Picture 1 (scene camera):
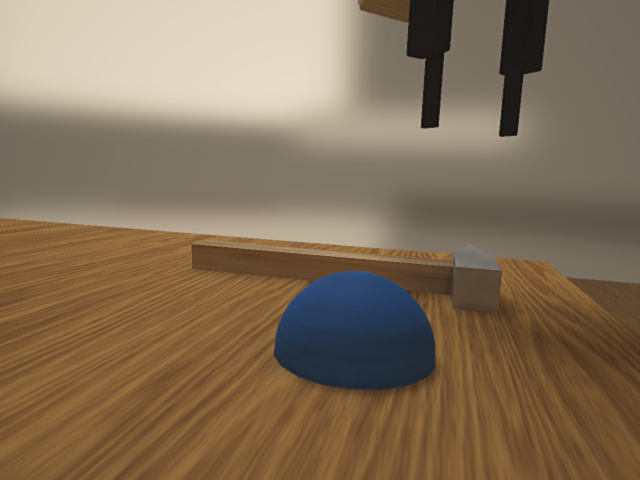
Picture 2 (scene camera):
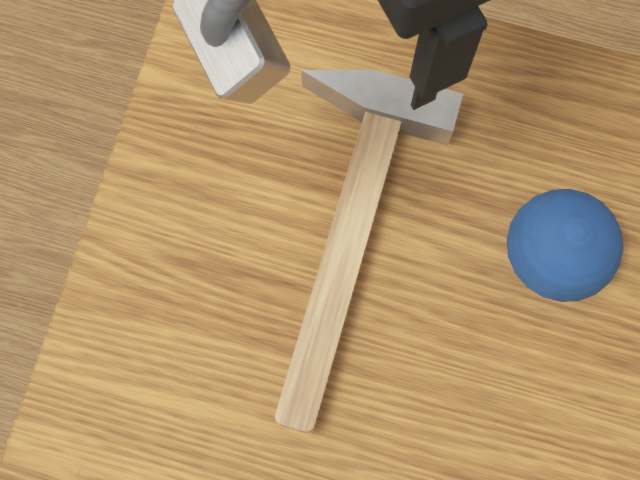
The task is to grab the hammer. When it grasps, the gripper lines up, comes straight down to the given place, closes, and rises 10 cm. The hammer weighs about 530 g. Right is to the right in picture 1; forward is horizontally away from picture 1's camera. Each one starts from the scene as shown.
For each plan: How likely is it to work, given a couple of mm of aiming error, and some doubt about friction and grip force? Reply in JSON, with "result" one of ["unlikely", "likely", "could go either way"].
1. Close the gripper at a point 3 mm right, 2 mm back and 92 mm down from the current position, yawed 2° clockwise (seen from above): {"result": "unlikely"}
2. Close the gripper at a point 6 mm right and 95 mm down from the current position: {"result": "could go either way"}
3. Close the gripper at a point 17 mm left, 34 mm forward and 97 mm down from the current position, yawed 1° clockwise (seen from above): {"result": "unlikely"}
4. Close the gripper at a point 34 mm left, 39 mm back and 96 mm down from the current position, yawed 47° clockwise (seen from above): {"result": "unlikely"}
